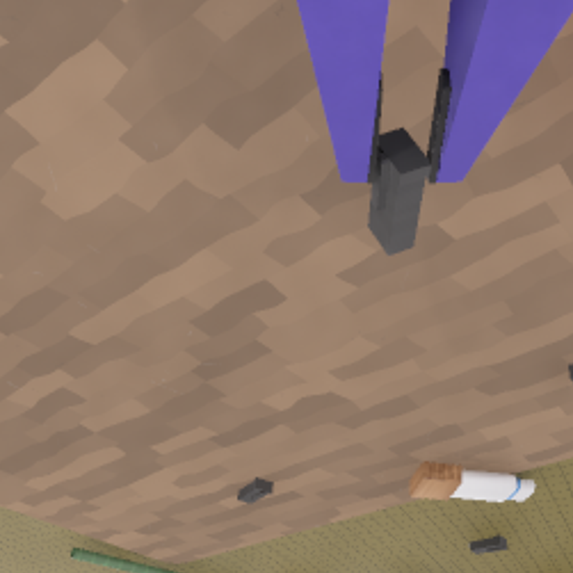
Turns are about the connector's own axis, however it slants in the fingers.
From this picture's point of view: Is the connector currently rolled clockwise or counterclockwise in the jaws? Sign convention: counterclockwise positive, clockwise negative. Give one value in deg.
25
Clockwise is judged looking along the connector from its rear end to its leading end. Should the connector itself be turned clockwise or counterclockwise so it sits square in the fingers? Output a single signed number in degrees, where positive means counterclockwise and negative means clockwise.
-25
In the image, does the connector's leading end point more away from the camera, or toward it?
away
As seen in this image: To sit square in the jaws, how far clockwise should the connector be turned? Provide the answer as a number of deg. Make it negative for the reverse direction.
25
